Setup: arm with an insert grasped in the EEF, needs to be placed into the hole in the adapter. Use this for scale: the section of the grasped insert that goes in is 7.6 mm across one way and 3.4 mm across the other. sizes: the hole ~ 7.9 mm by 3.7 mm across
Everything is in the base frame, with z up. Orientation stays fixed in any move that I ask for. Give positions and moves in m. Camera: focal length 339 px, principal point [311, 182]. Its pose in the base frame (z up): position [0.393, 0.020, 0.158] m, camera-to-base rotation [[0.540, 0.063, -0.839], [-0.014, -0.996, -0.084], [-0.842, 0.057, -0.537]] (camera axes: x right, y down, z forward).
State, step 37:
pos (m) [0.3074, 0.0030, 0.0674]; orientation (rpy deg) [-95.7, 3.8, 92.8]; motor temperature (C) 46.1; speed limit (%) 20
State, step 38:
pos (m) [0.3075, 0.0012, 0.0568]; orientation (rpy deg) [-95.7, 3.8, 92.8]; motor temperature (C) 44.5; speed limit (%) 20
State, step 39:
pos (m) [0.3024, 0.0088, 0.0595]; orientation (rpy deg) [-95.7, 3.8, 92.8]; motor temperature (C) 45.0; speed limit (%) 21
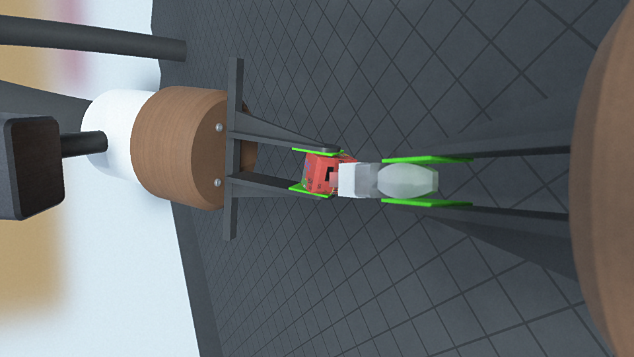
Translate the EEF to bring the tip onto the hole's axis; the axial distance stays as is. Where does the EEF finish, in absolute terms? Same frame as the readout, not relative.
[0.3029, 0.0106, 0.0595]
